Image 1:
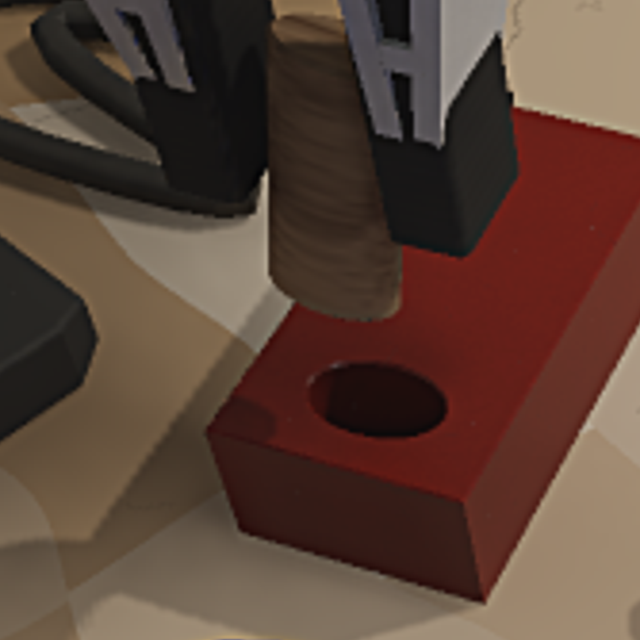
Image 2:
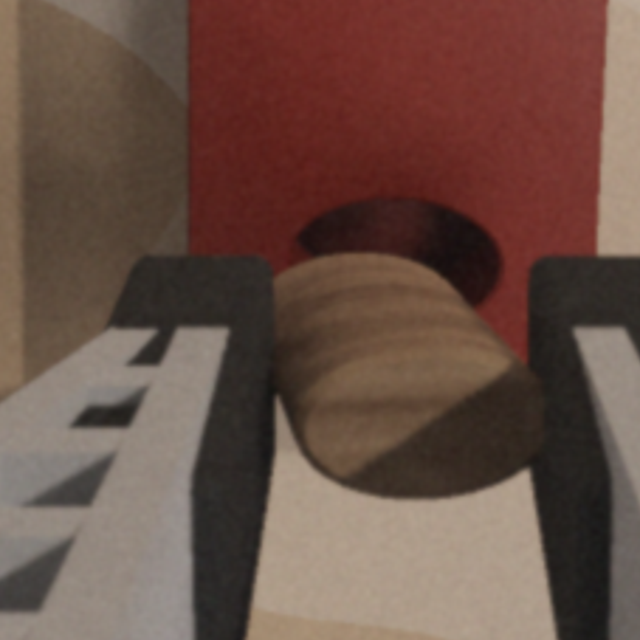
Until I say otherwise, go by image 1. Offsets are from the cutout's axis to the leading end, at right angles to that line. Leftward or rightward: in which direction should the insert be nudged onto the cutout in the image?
Rightward
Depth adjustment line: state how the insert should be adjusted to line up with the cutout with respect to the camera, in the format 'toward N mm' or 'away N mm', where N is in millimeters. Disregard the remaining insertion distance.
toward 2.6 mm
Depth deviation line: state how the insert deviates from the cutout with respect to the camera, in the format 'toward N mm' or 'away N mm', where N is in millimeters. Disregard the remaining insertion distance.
away 2.6 mm
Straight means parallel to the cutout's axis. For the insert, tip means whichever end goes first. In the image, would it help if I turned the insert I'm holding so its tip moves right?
Yes
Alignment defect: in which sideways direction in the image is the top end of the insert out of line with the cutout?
Right
